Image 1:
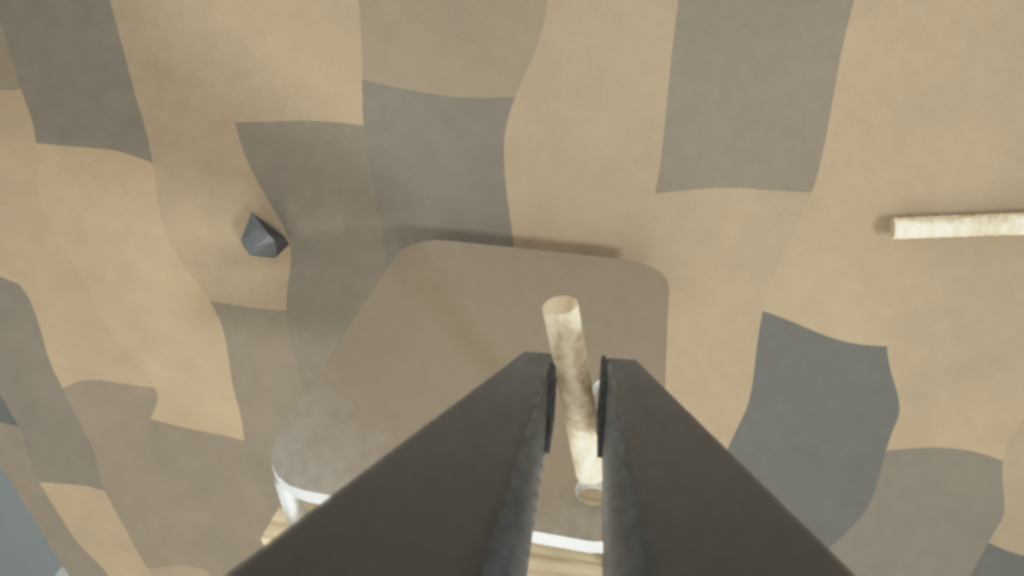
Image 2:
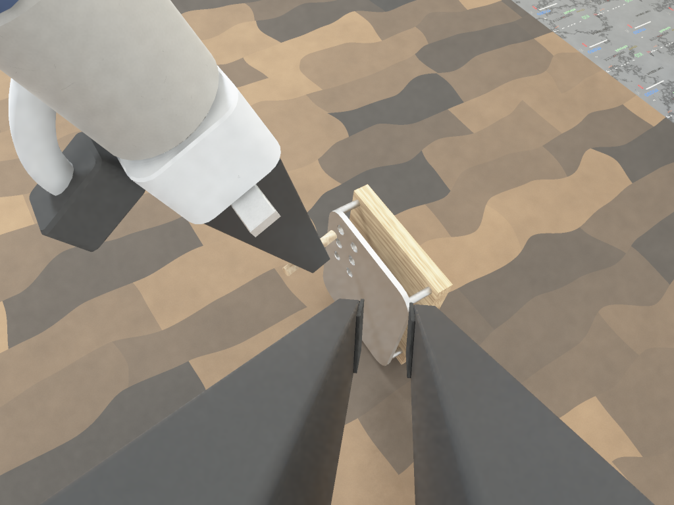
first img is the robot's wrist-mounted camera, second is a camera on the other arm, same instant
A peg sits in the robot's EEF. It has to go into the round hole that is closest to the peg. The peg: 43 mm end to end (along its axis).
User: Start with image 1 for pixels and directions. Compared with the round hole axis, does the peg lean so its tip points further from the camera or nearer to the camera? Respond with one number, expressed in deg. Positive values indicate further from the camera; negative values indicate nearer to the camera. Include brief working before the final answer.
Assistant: If it were straight, the peg would be seen about 41° from end-on
It's seen about 44° from end-on
Its back end leans 44 - 41 = 3° further from the camera, so its tip points nearer to the camera
Final answer: -3
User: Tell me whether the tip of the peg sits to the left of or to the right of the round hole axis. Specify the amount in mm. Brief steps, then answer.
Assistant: Tip at [591, 472], round hole at [593, 490]
Gap along the axis ≈ 6.1 mm
Pushed straight in, it lands at [589, 491]
Its miss has a component of 4.0 px to the left
Scale that way ≈ 4.62 px/mm
Offset = 4.0 / 4.62 = 0.9 mm
Final answer: left, 0.9 mm
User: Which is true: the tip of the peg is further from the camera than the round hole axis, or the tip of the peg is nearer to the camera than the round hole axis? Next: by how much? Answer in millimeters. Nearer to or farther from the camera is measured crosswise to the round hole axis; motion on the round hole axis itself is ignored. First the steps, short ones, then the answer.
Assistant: Image 1: tip at [591, 472], round hole at [593, 490]
Image 2: tip at [333, 234], round hole at [340, 229]
Let g be the gap along the axis, d the offset away from image 1's camera, and s the offset to the right in image 1
s ≈ -0.9 mm
In image 1 it looks 3.7 mm out along the axis: 0.63 g + 0.77 d = 3.7
In image 2 it looks 5.4 mm out along the axis: 0.93 g + 0.32 d + 0.19 s = 5.4
Solving: g = 6.0 mm, d = -0.1 mm
Final answer: nearer, 0.1 mm
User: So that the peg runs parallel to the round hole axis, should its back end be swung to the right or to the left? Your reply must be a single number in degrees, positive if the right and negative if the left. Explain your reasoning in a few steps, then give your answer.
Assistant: Tip at [591, 472]
30 mm back along its center line: [570, 360]
If it were straight, that would be at [601, 366]
The difference has a component of 31.3 px to the left
At about 5.29 px/mm, that's 31.3 / 5.29 = 5.9 mm
Its back end leans asin(5.9 / 30) = 11° that way, so its tip points to the right
Final answer: +11
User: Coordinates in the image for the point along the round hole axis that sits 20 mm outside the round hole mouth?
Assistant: [599, 426]
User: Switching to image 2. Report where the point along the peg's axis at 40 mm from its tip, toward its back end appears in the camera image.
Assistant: [288, 269]
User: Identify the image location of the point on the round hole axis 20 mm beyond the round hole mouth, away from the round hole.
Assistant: [315, 242]
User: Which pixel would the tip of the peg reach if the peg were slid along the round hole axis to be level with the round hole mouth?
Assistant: [341, 230]
